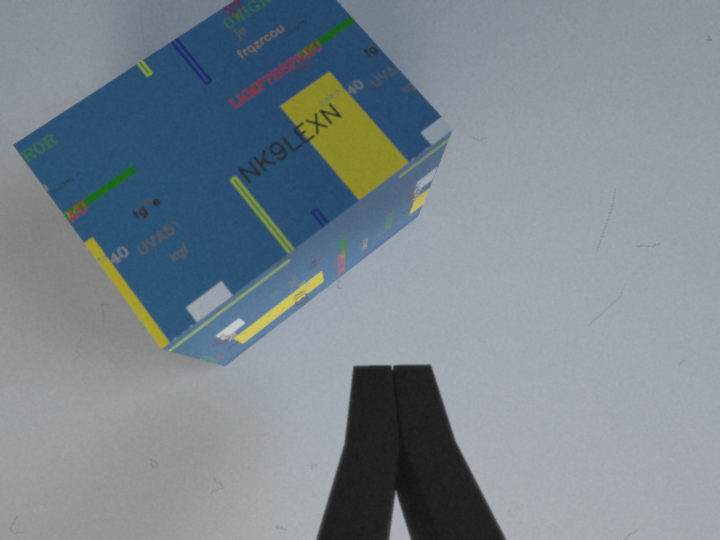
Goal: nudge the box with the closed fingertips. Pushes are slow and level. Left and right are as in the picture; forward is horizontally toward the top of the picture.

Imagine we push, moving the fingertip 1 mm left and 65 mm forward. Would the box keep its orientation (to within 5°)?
No.

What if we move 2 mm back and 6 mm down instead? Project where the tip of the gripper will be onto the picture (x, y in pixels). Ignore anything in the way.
(388, 404)

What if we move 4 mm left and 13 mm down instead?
(371, 394)

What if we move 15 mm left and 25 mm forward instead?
(322, 281)

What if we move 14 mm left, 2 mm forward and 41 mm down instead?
(330, 389)

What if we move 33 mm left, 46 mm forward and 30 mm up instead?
(223, 136)

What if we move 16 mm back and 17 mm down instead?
(386, 462)

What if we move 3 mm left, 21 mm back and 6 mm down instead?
(376, 493)
